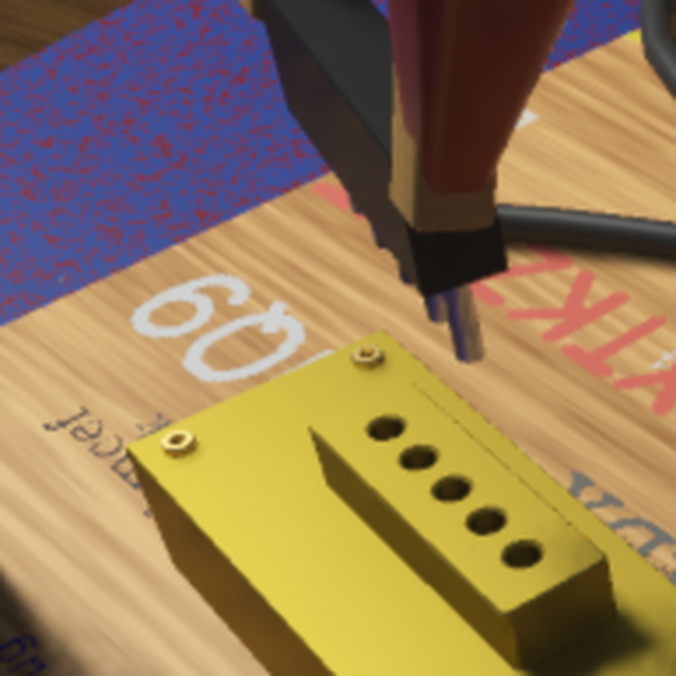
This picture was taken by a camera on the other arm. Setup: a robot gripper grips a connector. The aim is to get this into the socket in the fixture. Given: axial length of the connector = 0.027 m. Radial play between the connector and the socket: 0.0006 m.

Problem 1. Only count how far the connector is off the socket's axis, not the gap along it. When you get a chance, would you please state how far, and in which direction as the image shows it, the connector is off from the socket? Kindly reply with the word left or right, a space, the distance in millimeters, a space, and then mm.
right 1.8 mm
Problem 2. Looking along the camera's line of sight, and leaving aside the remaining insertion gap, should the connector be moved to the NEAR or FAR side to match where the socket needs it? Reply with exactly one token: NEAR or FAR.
FAR
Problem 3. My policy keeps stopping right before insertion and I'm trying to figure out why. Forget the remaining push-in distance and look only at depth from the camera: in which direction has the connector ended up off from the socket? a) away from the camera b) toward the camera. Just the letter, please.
b
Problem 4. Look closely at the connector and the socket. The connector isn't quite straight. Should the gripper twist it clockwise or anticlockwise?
anticlockwise
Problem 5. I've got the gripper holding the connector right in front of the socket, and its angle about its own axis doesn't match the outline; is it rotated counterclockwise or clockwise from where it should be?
It's rotated 10° clockwise from where it should be.
